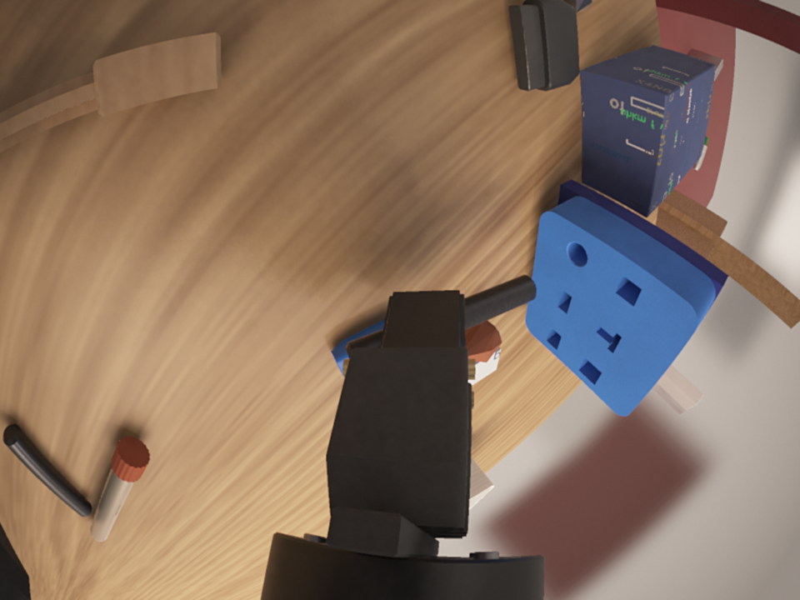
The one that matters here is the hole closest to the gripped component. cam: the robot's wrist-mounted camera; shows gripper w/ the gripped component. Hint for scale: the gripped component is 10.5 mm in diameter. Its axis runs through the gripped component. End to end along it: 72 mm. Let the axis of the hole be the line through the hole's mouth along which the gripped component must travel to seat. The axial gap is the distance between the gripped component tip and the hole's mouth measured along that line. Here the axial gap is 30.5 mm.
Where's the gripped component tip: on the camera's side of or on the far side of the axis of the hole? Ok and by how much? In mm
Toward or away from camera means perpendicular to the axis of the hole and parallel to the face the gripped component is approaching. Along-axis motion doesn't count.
0 mm
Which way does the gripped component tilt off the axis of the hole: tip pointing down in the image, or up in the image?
Down
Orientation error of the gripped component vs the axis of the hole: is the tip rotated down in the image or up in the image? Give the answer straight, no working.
Down
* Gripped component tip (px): (530, 286)
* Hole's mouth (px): (576, 254)
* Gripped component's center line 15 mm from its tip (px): (499, 299)
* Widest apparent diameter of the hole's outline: 25 px
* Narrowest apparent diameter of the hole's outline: 17 px
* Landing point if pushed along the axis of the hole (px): (577, 254)
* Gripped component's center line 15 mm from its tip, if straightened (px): (502, 305)
